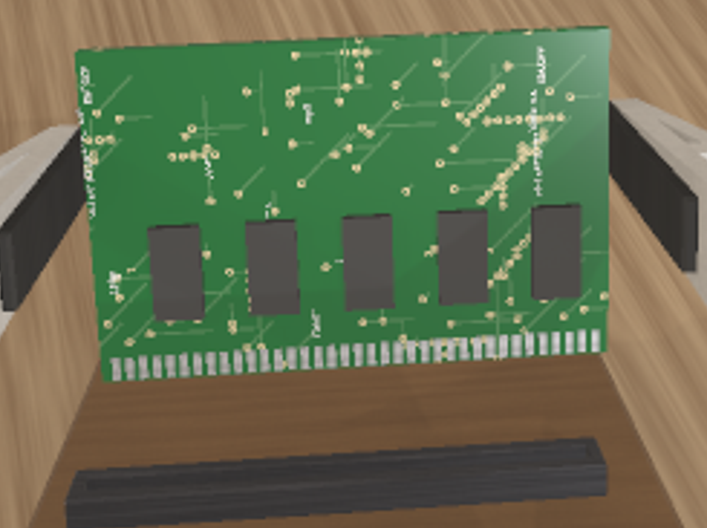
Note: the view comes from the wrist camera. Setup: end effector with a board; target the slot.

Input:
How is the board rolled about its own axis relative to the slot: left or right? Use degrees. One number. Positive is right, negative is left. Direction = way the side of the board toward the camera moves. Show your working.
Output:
Across its leading end, its midline runs from x=115, y=379 to x=595, y=350
Matched to the slot, that would run from x=115, y=379 to x=595, y=350
So it's rolled about 0°
So: 0
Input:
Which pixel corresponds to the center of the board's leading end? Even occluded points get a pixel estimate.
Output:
x=358, y=364
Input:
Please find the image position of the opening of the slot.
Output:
x=339, y=466
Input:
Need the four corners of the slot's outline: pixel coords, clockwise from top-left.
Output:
x=93, y=477, x=578, y=446, x=582, y=456, x=89, y=488
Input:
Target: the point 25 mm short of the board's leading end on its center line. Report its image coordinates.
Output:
x=351, y=209
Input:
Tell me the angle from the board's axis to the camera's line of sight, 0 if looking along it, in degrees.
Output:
55
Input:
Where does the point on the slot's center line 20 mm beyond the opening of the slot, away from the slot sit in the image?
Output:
x=333, y=346
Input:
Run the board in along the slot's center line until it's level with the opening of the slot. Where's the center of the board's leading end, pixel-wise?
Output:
x=361, y=458
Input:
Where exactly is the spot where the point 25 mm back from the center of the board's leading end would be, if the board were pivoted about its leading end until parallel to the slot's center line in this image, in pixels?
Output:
x=351, y=209
